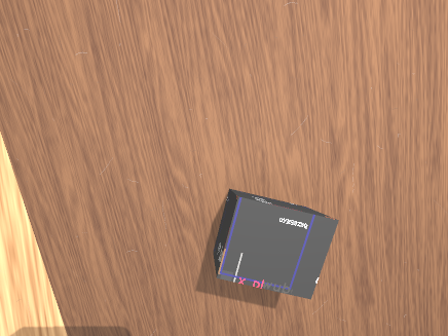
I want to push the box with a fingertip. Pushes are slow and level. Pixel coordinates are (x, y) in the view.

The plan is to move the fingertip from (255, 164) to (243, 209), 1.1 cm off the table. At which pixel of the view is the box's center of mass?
(266, 238)

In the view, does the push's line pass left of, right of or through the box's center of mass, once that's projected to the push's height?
Left of it

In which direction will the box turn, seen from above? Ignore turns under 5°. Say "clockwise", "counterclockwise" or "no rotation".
counterclockwise
